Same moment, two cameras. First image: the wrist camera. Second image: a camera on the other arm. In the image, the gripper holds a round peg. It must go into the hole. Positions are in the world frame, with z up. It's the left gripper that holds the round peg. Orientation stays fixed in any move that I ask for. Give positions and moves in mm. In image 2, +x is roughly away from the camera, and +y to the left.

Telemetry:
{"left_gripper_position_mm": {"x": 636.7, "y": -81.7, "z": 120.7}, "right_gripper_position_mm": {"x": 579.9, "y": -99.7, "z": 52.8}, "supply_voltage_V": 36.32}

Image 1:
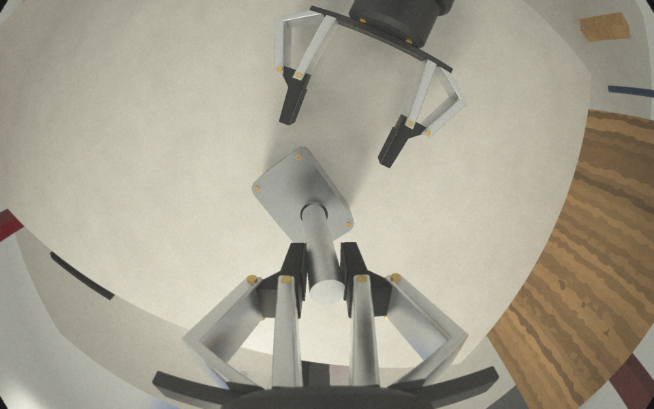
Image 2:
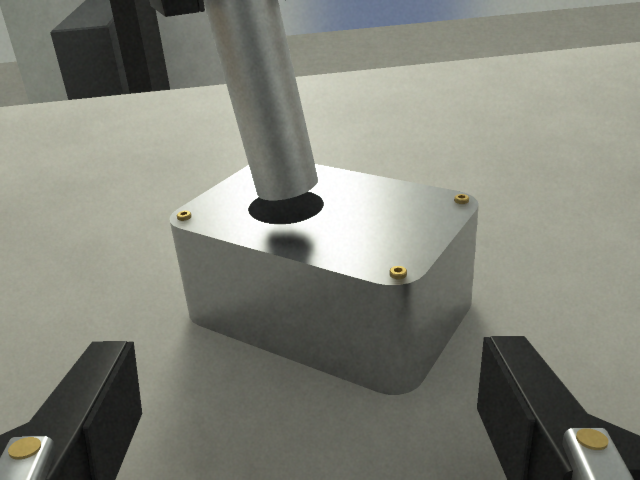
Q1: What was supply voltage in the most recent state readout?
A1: 36.32 V

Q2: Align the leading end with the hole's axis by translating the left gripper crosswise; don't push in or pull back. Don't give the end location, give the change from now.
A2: {"x": 2.8, "y": 1.4, "z": 0.0}
